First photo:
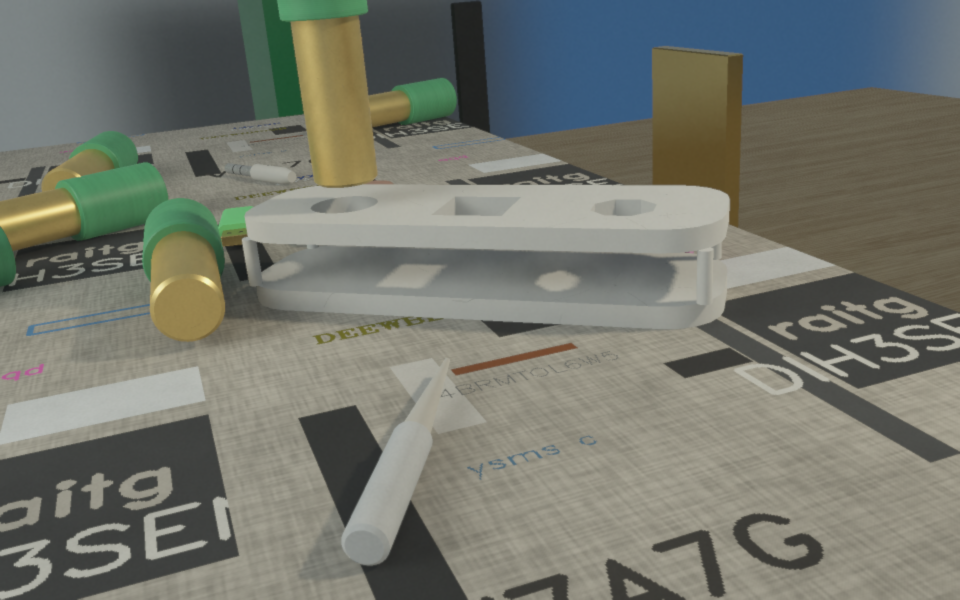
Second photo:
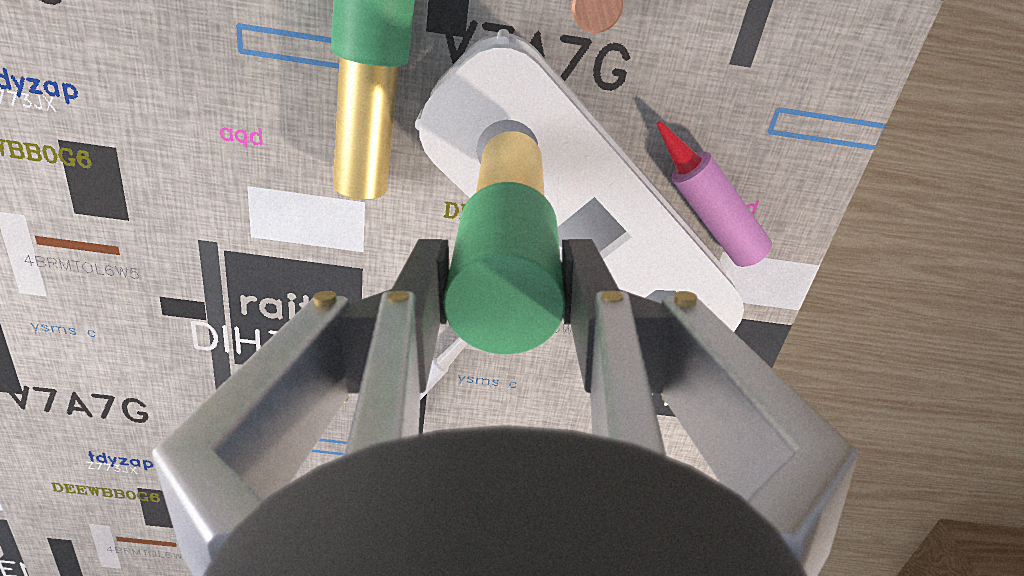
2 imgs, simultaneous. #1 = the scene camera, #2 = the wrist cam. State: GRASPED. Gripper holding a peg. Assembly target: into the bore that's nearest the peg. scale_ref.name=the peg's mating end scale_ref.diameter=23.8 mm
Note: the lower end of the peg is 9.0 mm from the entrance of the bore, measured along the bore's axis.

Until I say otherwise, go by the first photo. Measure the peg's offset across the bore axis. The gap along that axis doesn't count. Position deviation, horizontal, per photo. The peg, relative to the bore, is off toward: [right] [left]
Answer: Right

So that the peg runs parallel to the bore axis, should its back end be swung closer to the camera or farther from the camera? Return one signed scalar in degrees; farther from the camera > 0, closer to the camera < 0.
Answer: 1

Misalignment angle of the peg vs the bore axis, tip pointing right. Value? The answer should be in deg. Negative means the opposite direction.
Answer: 1
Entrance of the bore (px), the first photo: x=344, y=204
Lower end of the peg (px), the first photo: x=346, y=180
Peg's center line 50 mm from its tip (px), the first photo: x=328, y=43
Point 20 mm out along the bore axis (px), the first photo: x=337, y=152
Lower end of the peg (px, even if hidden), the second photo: x=512, y=159
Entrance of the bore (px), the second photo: x=507, y=150
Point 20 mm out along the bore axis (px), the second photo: x=507, y=167
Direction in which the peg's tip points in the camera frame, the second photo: [0.03, -0.53, 0.85]
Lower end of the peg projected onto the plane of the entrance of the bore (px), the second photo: x=512, y=152
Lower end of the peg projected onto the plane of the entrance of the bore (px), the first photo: x=349, y=203

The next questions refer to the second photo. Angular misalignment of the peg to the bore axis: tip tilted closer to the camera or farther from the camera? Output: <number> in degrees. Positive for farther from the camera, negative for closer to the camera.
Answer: -1
